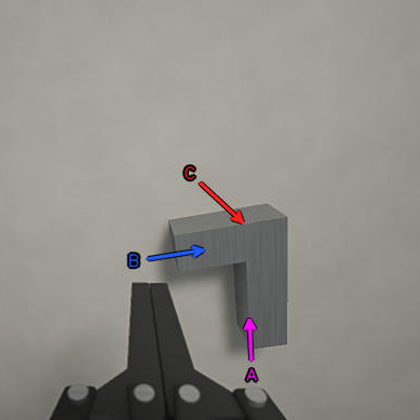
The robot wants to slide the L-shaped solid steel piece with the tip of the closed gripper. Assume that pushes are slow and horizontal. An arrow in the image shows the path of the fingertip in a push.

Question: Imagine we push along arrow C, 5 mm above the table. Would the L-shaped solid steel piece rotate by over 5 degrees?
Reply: Yes
